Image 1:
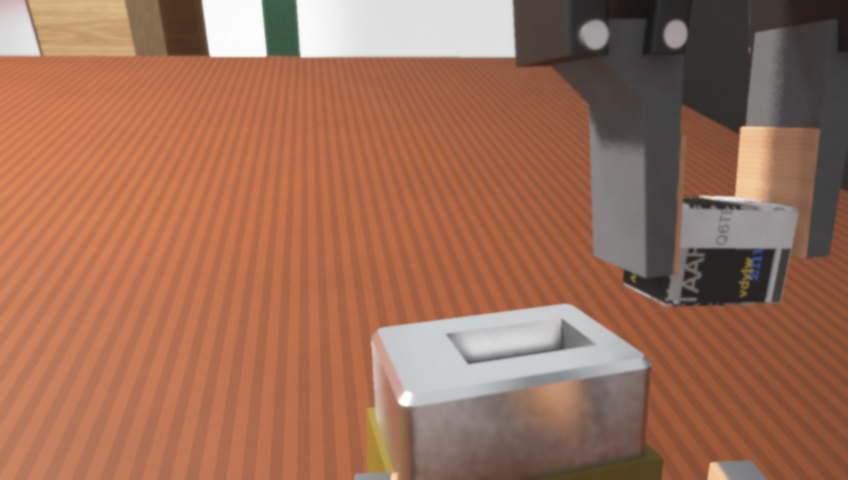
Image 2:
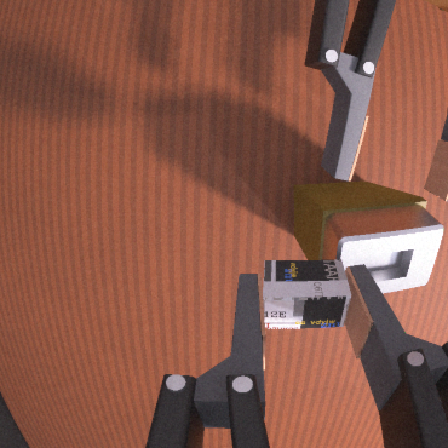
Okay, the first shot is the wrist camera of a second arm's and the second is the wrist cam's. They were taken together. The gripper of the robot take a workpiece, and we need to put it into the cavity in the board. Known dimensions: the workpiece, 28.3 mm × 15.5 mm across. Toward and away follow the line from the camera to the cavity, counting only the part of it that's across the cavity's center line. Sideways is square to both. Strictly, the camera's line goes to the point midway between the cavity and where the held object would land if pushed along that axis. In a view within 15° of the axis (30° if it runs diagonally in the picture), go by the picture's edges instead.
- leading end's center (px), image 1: (698, 294)
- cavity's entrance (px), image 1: (518, 339)
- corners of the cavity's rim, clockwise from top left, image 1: (445, 333), (561, 317), (597, 344), (468, 364)
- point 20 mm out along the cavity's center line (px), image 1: (519, 251)
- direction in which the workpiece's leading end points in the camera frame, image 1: [-0.07, 0.98, 0.21]
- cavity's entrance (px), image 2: (382, 267)
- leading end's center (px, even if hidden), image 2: (302, 275)
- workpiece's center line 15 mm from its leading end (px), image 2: (304, 302)
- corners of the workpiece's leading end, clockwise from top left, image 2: (266, 260), (339, 259), (334, 287), (266, 288)
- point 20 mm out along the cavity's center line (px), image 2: (400, 297)
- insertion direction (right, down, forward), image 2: [0.00, -0.31, 0.95]
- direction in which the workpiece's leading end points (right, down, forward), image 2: [0.10, -0.32, 0.94]
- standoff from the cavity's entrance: 8.4 mm
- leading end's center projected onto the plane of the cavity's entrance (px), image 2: (298, 261)
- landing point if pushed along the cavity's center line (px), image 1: (695, 330)
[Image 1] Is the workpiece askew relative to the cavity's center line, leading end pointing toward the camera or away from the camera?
toward
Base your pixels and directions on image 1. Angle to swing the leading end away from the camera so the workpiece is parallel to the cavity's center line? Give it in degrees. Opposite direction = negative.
3.7
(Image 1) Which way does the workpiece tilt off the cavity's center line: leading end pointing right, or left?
left
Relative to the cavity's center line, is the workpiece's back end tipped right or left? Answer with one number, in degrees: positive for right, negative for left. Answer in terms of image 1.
4.6
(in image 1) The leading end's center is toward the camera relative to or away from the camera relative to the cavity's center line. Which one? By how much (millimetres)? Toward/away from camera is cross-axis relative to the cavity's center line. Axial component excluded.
away, 13.7 mm
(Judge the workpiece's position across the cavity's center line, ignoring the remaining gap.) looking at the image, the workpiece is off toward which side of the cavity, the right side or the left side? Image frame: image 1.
the right side
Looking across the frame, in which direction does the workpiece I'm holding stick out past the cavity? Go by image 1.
To the right.
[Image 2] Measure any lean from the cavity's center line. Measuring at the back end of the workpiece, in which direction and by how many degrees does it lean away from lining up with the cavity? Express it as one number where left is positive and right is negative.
+5.6°
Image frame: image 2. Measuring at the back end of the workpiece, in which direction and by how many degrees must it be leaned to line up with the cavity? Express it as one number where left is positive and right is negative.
-5.6°
